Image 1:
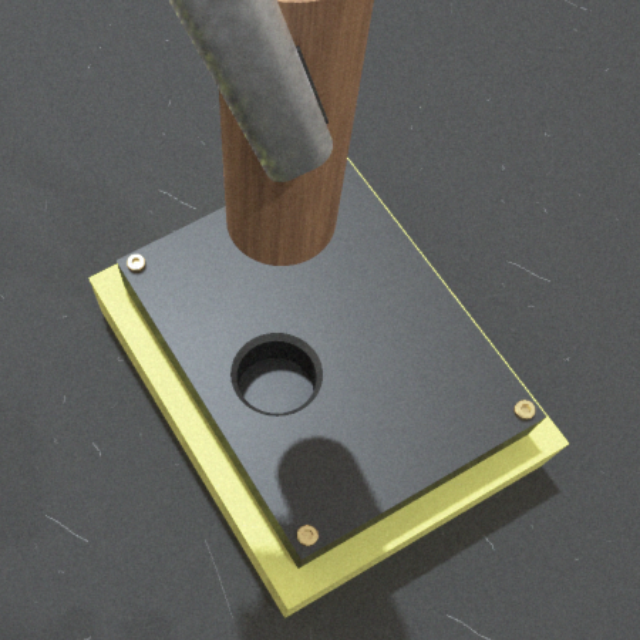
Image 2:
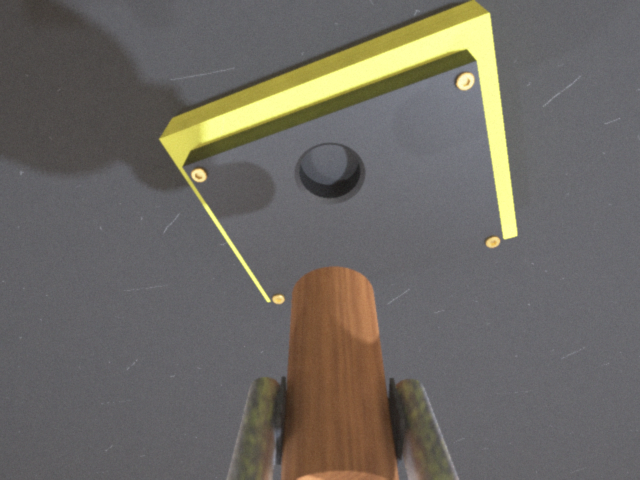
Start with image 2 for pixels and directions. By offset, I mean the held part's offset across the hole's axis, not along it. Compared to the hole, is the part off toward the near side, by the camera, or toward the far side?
Toward the near side, 1.7 mm.

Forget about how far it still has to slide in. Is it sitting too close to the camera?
Yes
